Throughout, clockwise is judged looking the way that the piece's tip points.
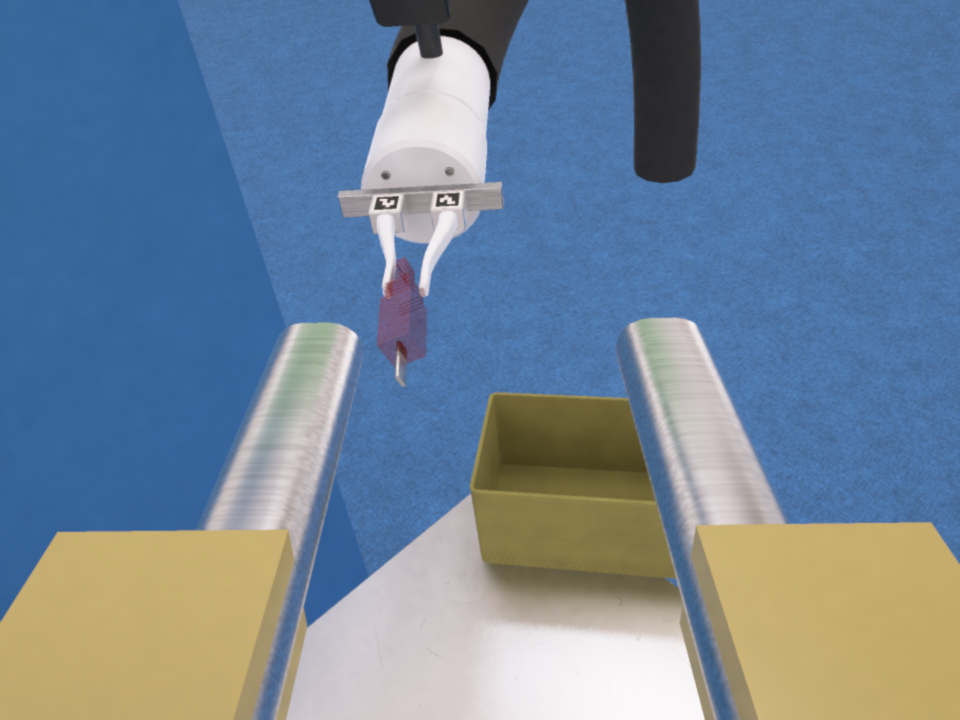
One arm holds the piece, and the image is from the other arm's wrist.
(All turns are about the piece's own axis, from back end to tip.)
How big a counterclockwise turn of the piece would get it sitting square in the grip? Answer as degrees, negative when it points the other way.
20
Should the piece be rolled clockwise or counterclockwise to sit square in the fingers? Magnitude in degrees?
20° counterclockwise
